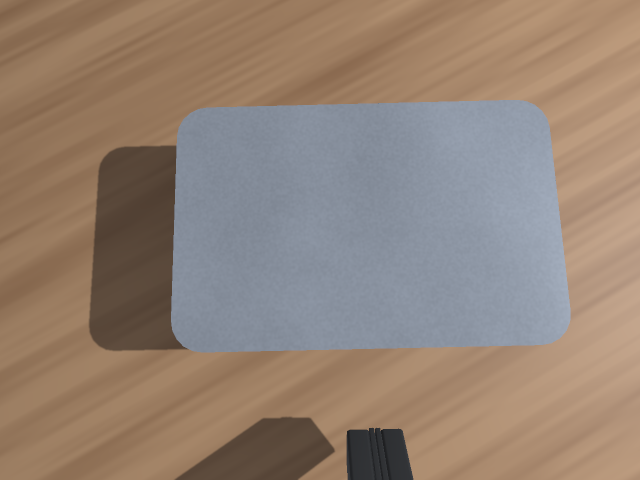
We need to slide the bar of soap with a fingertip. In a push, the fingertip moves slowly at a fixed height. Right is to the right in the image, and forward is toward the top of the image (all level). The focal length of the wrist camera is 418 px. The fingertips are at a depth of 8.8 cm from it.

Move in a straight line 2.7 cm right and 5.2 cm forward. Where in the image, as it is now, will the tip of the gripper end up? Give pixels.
(486, 204)

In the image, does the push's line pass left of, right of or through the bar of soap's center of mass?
Right of it

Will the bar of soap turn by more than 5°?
Yes.
